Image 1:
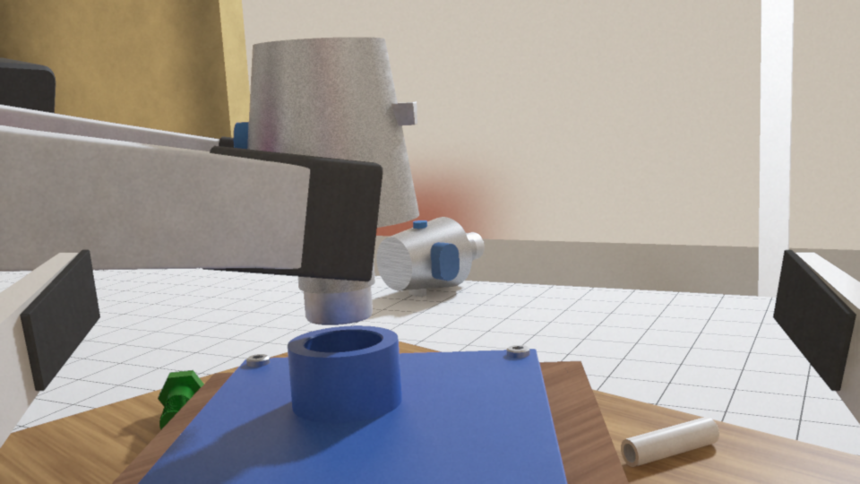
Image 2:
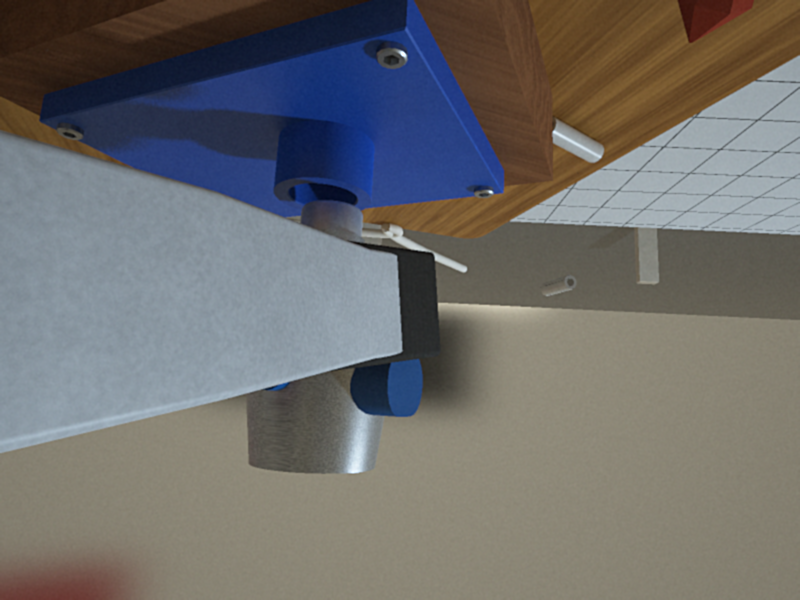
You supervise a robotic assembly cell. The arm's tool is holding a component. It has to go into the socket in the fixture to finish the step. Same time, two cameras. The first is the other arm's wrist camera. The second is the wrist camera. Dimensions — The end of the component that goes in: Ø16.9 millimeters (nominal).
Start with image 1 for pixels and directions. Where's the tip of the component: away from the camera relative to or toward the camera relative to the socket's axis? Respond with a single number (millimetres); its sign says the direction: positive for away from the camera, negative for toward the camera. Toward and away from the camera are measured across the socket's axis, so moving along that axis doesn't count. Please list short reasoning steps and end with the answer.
Image 1: tip at [339, 316], socket at [342, 340]
Image 2: tip at [332, 211], socket at [322, 197]
Let g be the gap along the axis, d the offset away from image 1's camera, and s the offset to the right in image 1
s ≈ -0.5 mm
In image 1 it looks 5.9 mm out along the axis: 0.96 g + 0.27 d = 5.9
In image 2 it looks 2.9 mm across the axis (right is positive): 0.73 d + 0.69 s = 2.9
Solving: g = 4.9 mm, d = 4.4 mm
Answer: 4.4
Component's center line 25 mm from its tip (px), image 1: [332, 218]
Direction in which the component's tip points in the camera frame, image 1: [0.05, 0.98, 0.17]
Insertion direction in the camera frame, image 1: [0.05, 0.98, 0.17]
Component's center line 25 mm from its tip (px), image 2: [325, 300]
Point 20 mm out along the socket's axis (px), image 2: [317, 266]
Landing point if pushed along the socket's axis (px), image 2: [333, 194]
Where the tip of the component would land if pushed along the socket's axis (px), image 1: [340, 335]
